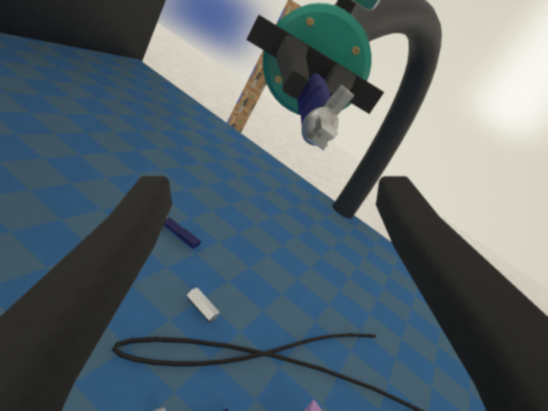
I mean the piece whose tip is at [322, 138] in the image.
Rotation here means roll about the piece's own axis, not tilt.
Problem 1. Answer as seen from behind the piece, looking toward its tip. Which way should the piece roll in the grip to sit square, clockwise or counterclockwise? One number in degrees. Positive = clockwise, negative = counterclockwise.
+8

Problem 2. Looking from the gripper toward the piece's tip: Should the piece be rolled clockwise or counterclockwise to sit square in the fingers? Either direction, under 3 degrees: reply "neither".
clockwise

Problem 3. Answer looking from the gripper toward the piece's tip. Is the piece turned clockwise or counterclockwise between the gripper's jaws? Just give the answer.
counterclockwise
